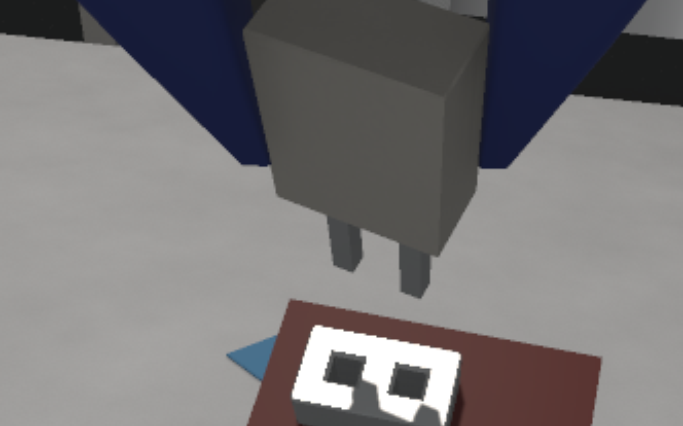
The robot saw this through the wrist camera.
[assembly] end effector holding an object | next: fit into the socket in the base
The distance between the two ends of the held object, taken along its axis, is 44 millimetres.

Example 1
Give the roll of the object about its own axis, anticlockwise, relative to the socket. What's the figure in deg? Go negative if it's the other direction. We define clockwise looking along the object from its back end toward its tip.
-13
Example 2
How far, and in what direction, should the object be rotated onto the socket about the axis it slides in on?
13 degrees counterclockwise
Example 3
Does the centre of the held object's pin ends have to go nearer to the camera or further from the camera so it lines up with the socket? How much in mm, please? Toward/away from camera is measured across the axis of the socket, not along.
Nearer, 6.4 mm
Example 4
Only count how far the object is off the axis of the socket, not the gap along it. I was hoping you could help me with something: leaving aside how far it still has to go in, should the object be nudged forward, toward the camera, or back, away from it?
forward
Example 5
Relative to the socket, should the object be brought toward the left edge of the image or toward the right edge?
It should be brought toward the left edge.
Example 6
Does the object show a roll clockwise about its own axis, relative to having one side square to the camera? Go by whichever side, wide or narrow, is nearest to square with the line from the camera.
Yes
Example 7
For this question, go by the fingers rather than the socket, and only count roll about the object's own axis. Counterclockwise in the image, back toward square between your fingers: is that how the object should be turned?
Yes
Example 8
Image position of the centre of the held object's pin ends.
(381, 274)
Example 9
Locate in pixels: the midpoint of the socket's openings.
(377, 375)
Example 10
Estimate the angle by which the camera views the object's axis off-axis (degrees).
38 degrees
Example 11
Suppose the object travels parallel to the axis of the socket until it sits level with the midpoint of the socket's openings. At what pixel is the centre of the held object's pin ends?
(385, 344)
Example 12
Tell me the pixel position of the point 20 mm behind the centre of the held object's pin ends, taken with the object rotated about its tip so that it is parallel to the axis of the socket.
(376, 182)
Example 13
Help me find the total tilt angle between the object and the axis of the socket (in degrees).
0 degrees
